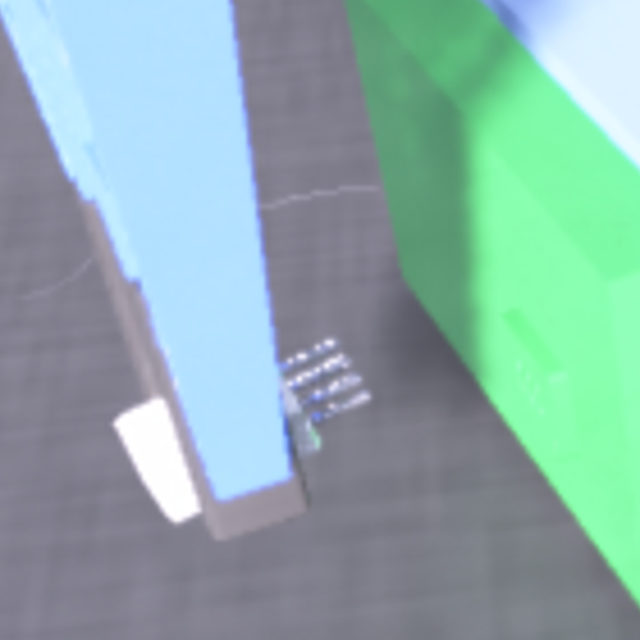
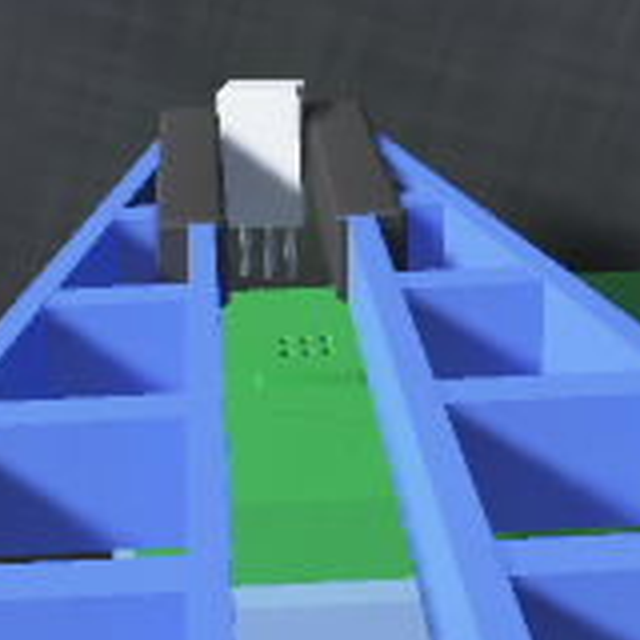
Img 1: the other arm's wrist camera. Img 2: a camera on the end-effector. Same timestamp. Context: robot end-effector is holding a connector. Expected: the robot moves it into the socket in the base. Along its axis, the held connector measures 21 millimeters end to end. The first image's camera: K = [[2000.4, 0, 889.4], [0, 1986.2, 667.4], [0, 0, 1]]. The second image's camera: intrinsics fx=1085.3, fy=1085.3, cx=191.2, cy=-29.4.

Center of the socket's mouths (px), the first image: [530, 387]
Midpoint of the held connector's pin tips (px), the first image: [353, 368]
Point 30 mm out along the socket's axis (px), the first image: [246, 480]
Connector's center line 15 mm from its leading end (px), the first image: [206, 440]
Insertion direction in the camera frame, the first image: [0.87, -0.35, 0.35]
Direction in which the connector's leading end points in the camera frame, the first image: [0.85, -0.48, 0.21]
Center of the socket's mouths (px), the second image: [306, 345]
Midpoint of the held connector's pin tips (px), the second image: [270, 271]
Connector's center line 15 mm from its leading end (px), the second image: [263, 140]
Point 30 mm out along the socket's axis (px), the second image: [300, 128]
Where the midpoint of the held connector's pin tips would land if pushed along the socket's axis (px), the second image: [275, 410]
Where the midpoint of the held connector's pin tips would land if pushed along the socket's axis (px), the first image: [532, 312]
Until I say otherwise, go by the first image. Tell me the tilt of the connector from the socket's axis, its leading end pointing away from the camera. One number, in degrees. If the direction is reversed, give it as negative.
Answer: -7
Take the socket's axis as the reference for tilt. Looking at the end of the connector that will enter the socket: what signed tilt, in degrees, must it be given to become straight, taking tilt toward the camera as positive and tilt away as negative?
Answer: -7°
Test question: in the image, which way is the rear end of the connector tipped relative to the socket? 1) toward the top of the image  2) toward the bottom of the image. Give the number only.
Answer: 2
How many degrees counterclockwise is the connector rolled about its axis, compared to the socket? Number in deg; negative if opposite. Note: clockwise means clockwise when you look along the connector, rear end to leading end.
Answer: -12
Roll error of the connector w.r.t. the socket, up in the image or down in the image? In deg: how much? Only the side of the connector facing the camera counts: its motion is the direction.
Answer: 12° down
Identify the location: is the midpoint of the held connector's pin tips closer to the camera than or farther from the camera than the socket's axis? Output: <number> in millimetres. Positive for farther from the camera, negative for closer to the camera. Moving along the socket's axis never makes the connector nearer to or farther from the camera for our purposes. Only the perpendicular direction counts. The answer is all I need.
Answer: -11.2
